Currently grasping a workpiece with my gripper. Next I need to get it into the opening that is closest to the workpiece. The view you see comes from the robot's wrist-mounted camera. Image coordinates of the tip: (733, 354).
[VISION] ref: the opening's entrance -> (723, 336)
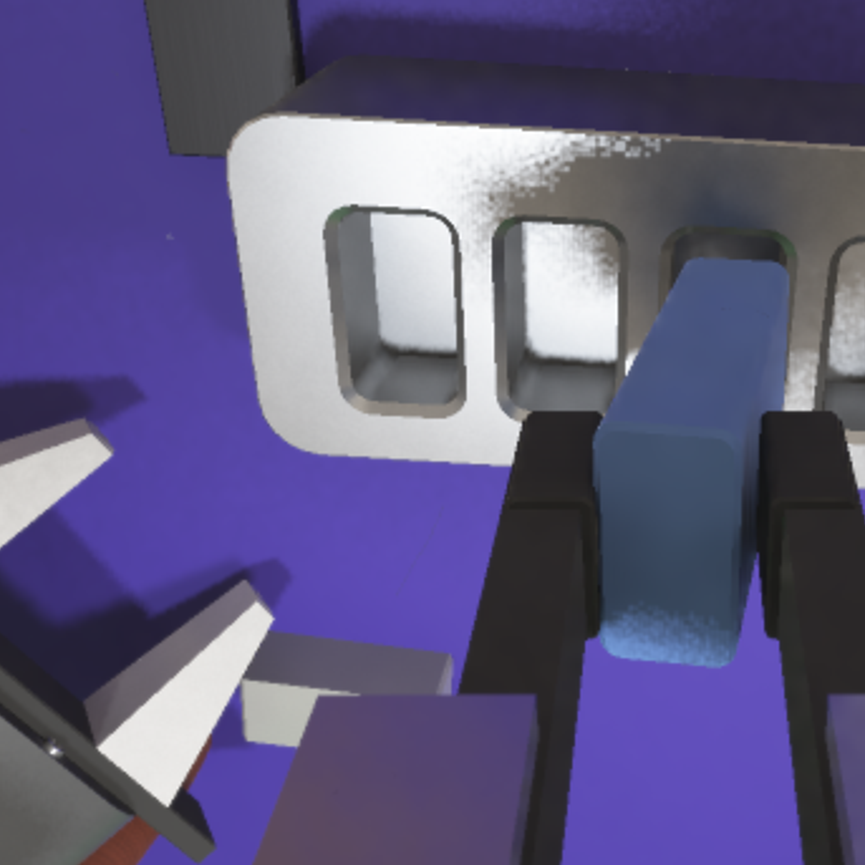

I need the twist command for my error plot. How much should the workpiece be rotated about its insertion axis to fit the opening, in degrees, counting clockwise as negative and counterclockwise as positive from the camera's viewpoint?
-2.8°

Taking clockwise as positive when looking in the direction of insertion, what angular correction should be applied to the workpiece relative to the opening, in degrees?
2.8°

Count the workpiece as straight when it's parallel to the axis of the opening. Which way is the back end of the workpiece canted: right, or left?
It's canted left.

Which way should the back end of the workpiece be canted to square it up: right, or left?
It should be canted right.

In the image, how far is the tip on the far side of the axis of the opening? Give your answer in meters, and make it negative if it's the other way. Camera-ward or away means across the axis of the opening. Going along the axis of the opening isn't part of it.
0.0002

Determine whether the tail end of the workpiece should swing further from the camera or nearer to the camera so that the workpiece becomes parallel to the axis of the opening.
Further

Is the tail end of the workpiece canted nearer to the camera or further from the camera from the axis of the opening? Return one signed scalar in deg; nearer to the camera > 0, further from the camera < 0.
2.5
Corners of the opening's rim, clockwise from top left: (671, 234), (789, 241), (770, 430), (663, 423)
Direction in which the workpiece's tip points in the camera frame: [0.16, -0.46, 0.87]
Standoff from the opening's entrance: 0.0074 m
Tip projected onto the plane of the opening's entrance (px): (733, 337)
